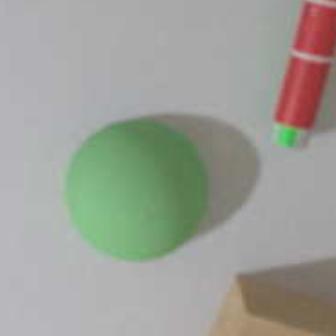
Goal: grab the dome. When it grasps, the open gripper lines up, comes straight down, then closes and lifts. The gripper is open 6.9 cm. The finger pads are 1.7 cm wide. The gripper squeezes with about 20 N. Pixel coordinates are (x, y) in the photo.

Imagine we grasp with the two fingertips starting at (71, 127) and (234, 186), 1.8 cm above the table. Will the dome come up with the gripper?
No
